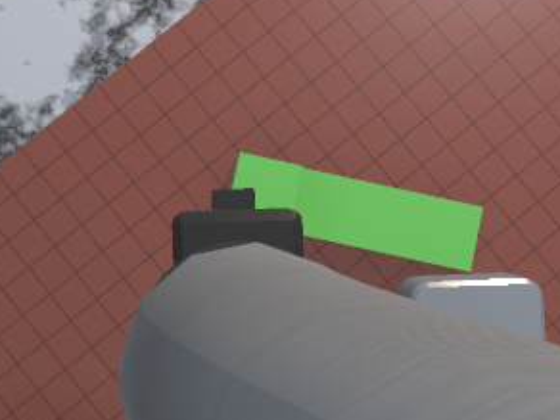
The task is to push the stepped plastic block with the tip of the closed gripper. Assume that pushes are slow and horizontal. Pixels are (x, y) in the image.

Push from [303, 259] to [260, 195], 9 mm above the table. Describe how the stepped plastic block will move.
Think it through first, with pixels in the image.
In the image, it goes mostly up.
The center of mass is at [316, 204].
The push's line passes left of the center of mass.
Pushing up, left of the center of mass, turns it clockwise.
Answer: It slides, and turns clockwise by about 25° (seen from above).
